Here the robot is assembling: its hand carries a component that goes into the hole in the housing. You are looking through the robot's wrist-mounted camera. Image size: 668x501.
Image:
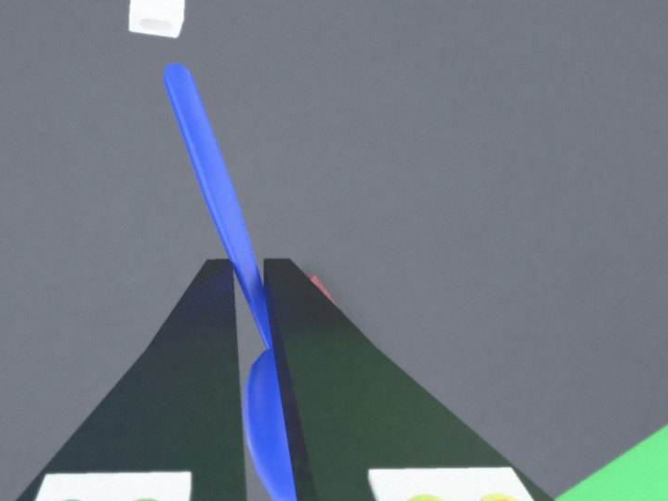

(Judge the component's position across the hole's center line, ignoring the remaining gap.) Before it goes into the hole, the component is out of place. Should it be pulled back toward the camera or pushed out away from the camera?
Pulled back
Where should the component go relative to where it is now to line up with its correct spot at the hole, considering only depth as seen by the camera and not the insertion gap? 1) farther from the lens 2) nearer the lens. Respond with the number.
2
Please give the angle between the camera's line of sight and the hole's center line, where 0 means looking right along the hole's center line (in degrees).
55°
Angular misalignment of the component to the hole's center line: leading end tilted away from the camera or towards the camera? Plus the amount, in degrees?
Away, 3°
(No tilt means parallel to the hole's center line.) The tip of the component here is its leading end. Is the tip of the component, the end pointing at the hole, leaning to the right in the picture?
No
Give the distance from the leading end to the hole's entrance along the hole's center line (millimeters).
9.6 mm
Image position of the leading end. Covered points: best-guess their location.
(173, 66)
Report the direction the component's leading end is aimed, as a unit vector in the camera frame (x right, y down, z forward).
[-0.32, -0.89, 0.33]
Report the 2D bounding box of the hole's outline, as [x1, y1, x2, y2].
[139, 18, 172, 31]
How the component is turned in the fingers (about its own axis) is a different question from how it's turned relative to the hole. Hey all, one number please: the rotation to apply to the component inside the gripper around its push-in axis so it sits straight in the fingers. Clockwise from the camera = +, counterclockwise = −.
-16°
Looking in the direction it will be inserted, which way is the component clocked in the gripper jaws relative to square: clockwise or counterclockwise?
Clockwise
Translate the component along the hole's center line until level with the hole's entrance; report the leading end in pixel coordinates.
(174, 38)
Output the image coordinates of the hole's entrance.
(156, 25)
